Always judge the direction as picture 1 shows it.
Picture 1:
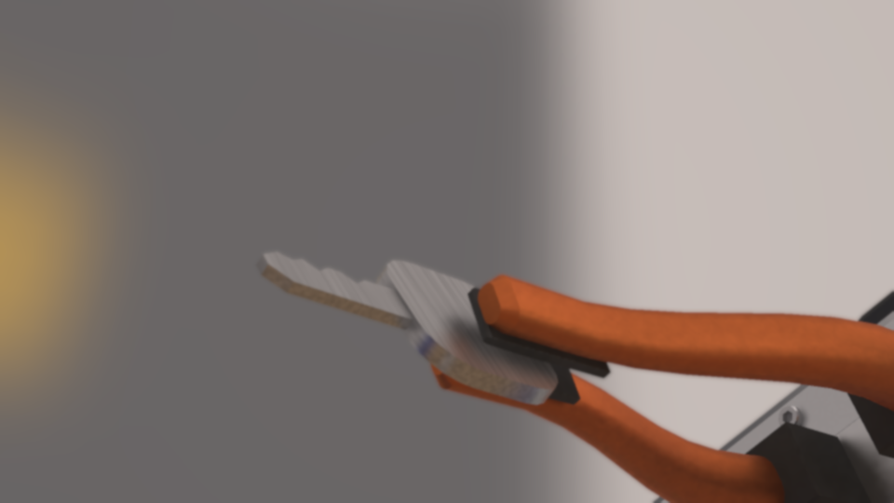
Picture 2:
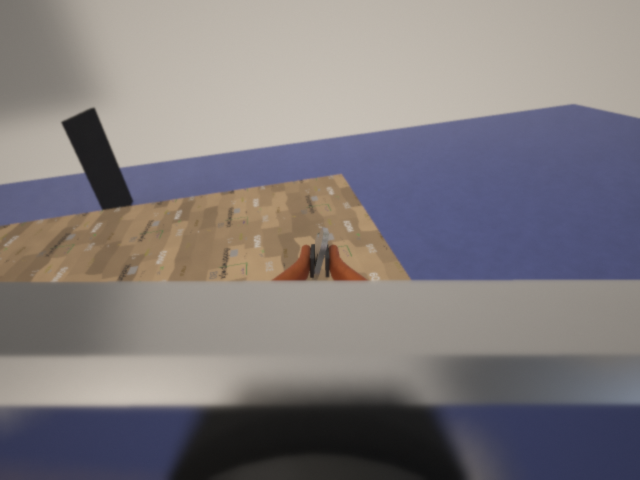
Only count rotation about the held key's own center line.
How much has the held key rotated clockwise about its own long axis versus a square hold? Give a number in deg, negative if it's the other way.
-15
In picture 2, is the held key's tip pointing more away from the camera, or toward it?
away
